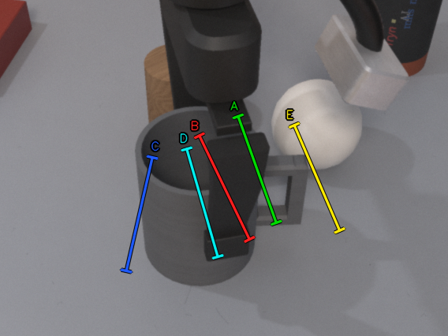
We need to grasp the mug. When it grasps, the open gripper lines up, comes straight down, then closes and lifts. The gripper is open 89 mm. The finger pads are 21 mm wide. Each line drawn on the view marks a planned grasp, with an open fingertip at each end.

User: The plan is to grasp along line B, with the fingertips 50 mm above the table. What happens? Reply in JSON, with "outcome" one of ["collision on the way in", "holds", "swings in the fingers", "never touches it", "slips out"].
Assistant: {"outcome": "holds"}
